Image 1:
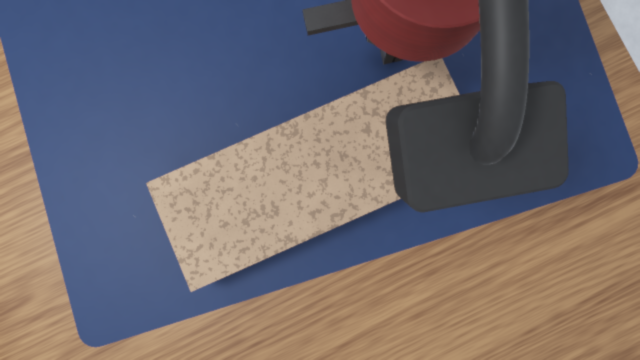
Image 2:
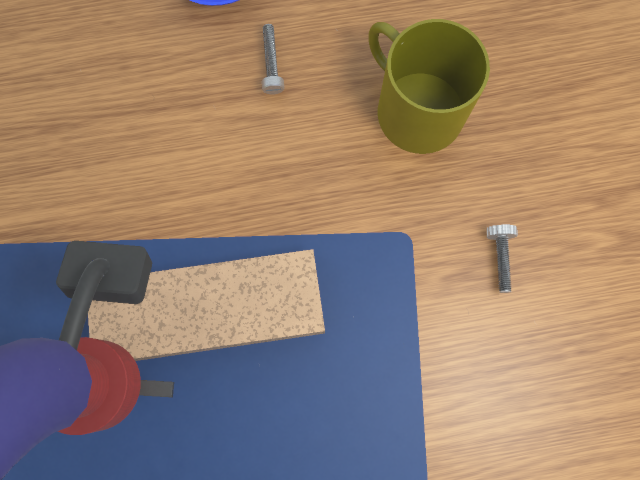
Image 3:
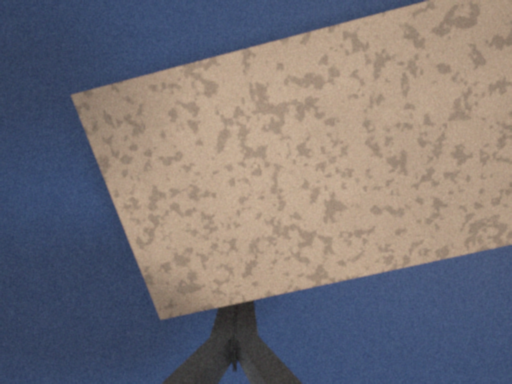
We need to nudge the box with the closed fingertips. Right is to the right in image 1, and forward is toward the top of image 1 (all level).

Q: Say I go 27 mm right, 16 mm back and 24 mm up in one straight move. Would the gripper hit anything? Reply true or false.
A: true
